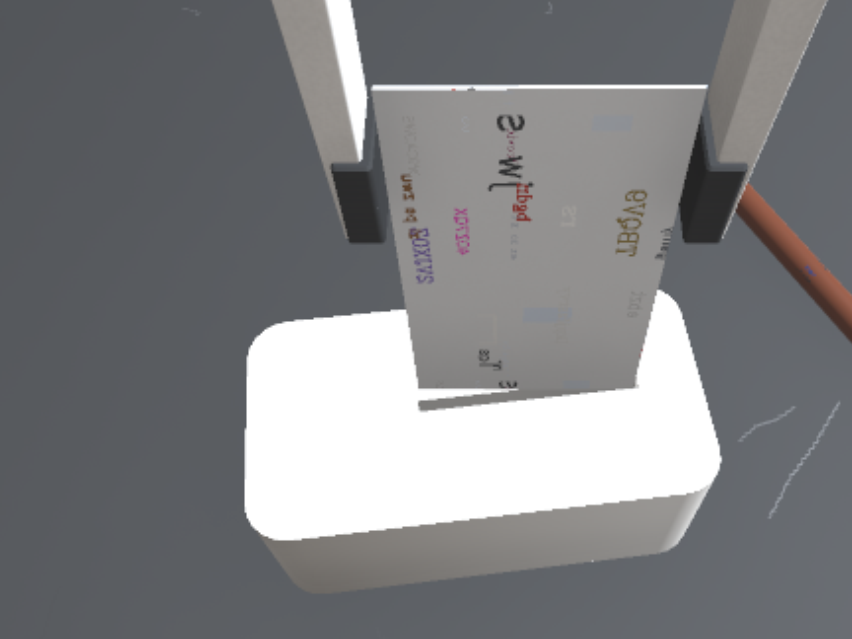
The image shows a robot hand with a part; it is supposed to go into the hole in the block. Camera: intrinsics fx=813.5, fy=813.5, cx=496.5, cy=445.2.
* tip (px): [525, 388]
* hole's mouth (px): [527, 392]
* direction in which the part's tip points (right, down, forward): [0.01, 0.50, 0.86]
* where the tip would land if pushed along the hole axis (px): [525, 396]
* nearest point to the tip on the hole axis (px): [527, 385]
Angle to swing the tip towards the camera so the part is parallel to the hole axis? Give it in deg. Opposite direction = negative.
-3
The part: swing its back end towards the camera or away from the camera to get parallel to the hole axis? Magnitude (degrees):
towards, 3 degrees
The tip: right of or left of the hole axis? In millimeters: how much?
left, 0.4 mm
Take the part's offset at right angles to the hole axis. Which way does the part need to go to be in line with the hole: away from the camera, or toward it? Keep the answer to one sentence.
It needs to go away from the camera.
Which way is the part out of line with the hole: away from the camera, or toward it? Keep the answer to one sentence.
It is out of line toward the camera.
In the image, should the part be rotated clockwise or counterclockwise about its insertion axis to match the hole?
counterclockwise
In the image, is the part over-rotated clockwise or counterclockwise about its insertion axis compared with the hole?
clockwise
